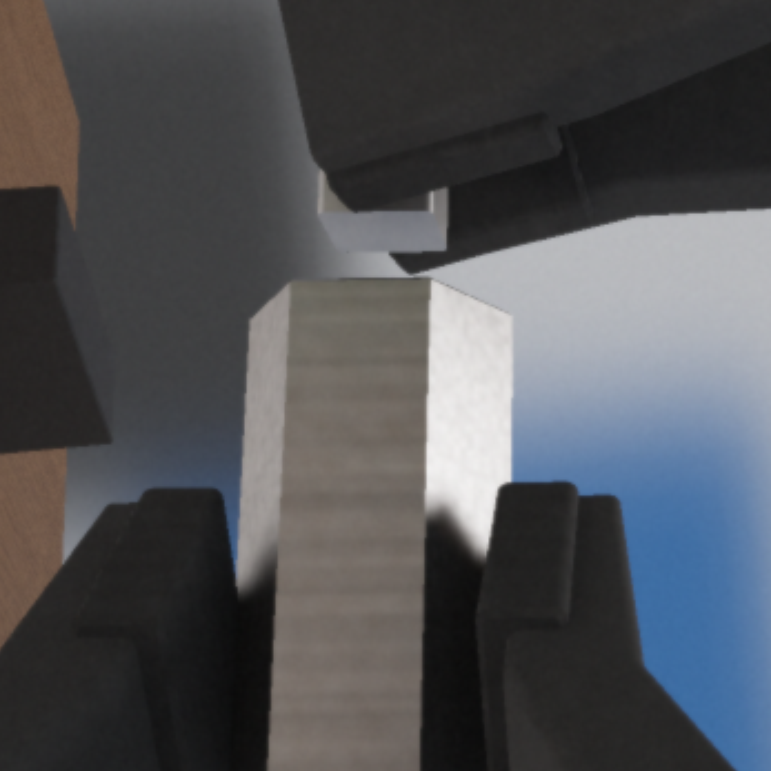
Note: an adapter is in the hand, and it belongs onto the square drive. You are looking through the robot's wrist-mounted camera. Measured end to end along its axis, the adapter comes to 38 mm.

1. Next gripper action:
It's lined up and straight, so push it straight on.
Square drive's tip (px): [384, 232]
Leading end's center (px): [381, 314]
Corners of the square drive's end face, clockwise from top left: [315, 212], [432, 210], [447, 251], [338, 252]
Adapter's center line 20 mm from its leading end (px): [373, 552]
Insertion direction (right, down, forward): [-0.02, -0.96, 0.27]
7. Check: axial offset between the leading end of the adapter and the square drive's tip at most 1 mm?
No
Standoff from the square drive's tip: 7 mm
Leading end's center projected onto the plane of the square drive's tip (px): [384, 232]
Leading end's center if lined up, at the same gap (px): [381, 314]
